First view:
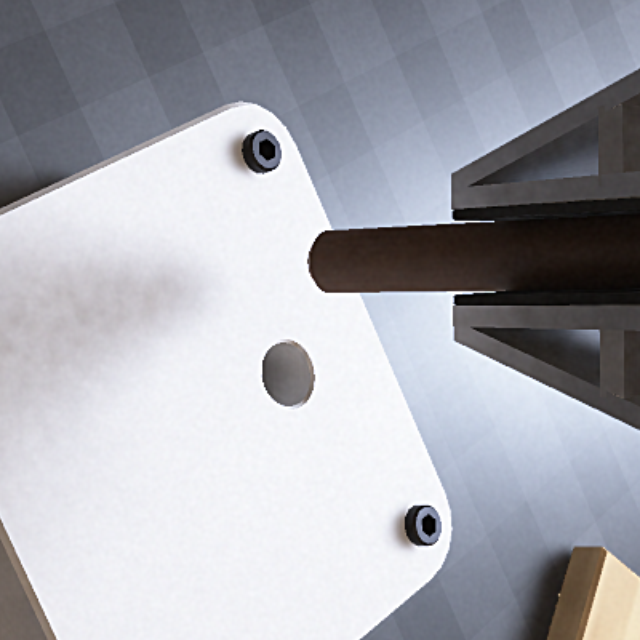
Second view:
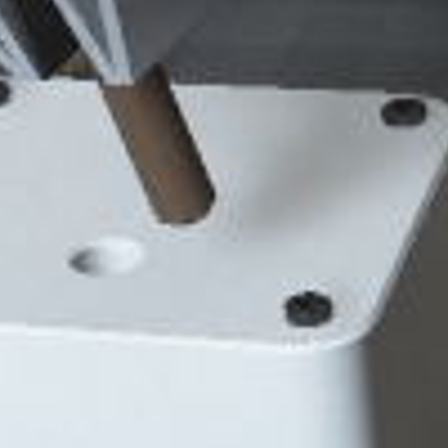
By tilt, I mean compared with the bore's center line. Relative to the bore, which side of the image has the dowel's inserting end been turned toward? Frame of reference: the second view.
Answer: Right
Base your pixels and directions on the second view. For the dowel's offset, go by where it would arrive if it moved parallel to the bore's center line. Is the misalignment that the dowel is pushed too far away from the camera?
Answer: No
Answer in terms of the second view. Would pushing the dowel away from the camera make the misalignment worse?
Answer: No
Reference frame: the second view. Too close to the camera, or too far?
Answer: Too close.
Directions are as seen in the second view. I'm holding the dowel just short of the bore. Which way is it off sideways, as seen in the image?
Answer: Right.
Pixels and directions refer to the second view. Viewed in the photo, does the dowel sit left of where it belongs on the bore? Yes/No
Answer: No
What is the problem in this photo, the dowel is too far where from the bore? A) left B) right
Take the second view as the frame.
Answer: B
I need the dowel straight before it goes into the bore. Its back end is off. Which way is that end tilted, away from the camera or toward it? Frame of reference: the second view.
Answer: Toward the camera.
